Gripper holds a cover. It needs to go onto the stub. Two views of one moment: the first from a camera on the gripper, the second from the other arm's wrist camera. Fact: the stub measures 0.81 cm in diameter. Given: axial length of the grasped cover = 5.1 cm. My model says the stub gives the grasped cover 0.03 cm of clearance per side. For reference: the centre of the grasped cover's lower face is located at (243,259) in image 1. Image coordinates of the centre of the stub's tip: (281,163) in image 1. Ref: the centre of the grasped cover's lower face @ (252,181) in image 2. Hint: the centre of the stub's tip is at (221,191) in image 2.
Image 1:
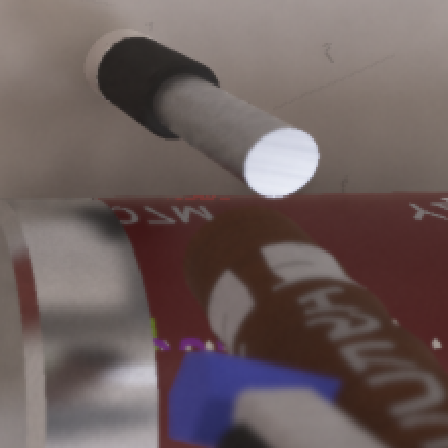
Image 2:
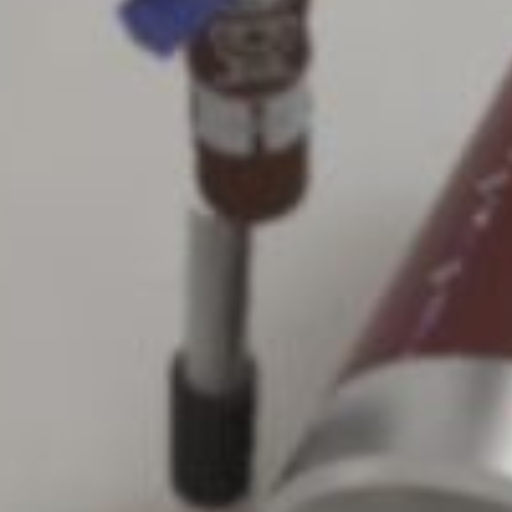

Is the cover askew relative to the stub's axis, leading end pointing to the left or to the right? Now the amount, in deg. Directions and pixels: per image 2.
Right, 3°
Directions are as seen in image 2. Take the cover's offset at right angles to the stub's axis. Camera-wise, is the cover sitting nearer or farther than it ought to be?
nearer
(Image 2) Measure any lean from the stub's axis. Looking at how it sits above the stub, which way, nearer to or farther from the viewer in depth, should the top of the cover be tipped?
Away from the viewer
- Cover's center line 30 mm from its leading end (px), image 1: (351,396)
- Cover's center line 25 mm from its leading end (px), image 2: (246,22)
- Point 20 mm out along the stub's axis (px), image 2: (226,63)
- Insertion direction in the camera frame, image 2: [0.04, 0.76, 0.65]
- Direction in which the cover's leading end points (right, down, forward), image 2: [0.10, 0.68, 0.72]
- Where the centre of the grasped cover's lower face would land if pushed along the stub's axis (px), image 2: (248,256)
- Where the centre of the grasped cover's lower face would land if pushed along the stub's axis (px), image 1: (201,222)
